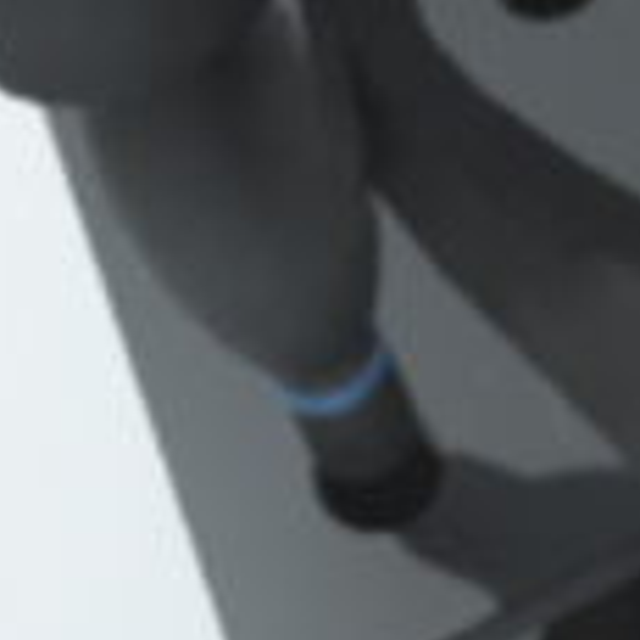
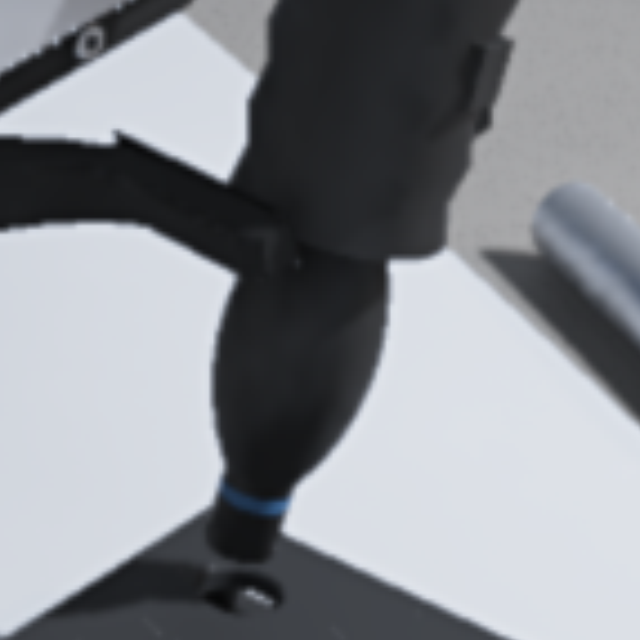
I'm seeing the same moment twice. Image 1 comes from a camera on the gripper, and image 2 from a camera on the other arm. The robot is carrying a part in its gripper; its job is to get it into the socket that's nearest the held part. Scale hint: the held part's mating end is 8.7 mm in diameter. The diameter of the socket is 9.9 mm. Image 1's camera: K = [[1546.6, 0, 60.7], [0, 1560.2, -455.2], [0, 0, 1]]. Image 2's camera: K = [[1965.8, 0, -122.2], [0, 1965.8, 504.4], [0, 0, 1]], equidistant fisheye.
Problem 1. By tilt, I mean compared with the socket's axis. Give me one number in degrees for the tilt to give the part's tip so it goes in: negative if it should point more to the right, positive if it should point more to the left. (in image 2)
-6°
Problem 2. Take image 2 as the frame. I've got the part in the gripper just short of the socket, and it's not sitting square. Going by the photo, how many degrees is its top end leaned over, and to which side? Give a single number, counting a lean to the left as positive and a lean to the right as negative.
-6°
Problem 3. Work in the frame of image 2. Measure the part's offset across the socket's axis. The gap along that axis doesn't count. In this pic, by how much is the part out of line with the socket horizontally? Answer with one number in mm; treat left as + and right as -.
+1.1 mm
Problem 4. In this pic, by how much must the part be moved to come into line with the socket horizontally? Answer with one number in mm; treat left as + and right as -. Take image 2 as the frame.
-1.1 mm
